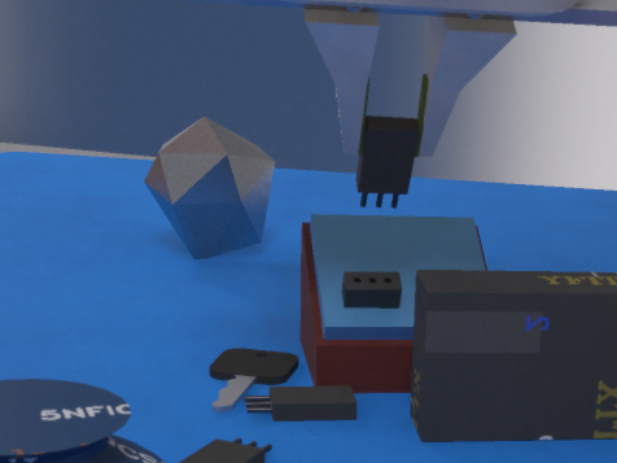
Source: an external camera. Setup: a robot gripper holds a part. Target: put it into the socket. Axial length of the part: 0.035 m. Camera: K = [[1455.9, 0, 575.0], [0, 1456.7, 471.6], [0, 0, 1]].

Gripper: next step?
Swing the part's tail end 2 degrees left and 3 degrees away from the camera, pivoting on its tip. Move the part 1.0 mm right and 8.1 mm toward the camera. Then guide it straight in.
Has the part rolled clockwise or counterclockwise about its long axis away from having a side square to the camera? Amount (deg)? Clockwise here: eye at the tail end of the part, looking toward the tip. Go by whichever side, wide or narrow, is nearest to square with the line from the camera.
counterclockwise, 13 degrees
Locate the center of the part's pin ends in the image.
(378, 205)
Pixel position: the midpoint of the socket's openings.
(372, 279)
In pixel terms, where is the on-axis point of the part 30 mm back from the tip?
(390, 135)
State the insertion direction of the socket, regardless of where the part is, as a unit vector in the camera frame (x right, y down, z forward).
[-0.19, 0.64, 0.74]
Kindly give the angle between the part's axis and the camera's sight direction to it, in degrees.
47 degrees
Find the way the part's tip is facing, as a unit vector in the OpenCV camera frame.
[-0.23, 0.59, 0.77]
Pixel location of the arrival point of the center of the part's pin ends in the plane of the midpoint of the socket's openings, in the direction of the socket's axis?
(371, 263)
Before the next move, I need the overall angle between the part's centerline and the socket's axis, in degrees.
4 degrees
